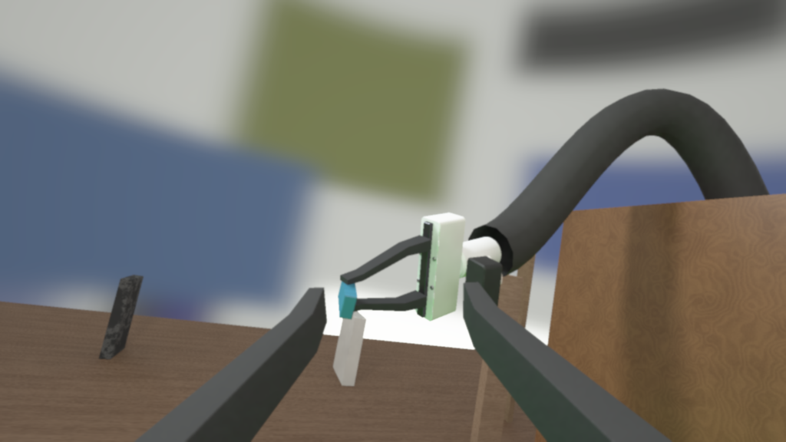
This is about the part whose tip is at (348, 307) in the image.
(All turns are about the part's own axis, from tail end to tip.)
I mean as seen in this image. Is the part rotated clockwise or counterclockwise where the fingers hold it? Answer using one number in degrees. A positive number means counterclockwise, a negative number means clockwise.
-12

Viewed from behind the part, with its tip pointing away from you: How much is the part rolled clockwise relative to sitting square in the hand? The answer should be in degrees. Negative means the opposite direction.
-12

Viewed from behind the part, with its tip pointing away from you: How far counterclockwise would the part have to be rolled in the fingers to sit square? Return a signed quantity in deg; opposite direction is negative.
-12
